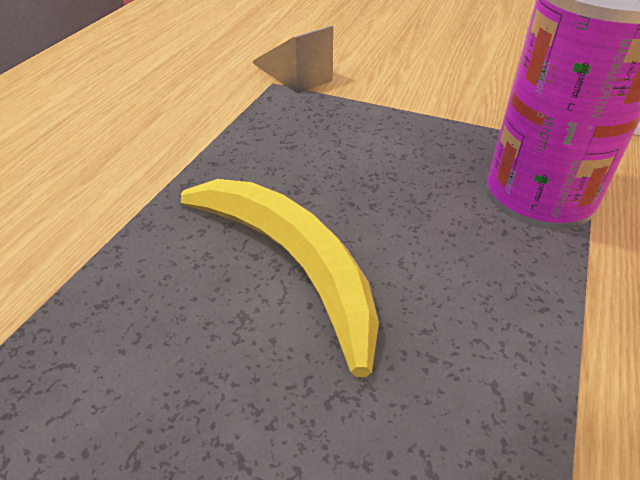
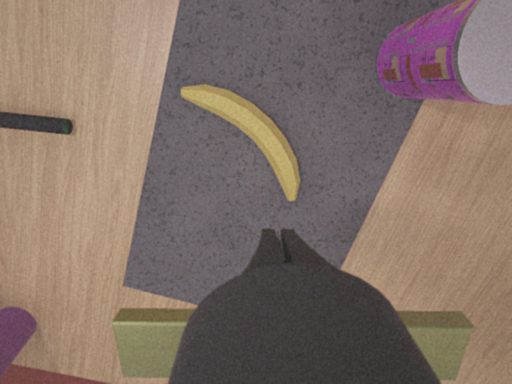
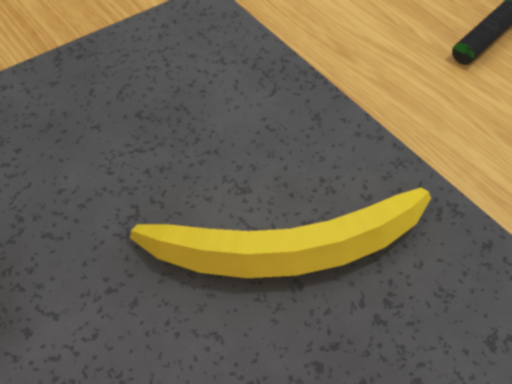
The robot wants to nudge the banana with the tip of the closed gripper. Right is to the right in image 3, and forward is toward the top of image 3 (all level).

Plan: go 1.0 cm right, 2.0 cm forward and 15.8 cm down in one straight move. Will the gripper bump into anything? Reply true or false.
false
